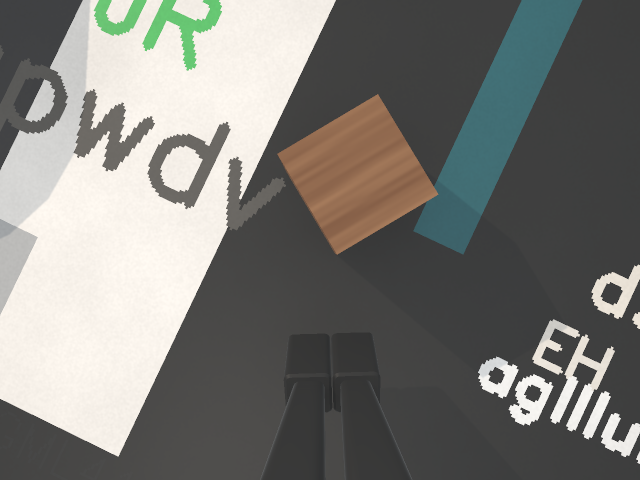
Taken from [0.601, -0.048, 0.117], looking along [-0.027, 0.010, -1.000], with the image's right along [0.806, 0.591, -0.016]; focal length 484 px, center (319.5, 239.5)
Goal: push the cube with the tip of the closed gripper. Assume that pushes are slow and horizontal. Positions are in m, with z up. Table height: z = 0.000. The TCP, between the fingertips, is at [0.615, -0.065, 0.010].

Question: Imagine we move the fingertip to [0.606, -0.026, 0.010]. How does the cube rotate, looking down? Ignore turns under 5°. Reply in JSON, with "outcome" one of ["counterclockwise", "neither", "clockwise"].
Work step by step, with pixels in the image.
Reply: The push goes from [331, 350] to [402, 182].
In the image, it goes mostly up.
The center of mass is at [354, 182].
The push's line passes right of the center of mass.
Pushing up, right of the center of mass, turns it counterclockwise.
Answer: {"outcome": "counterclockwise"}
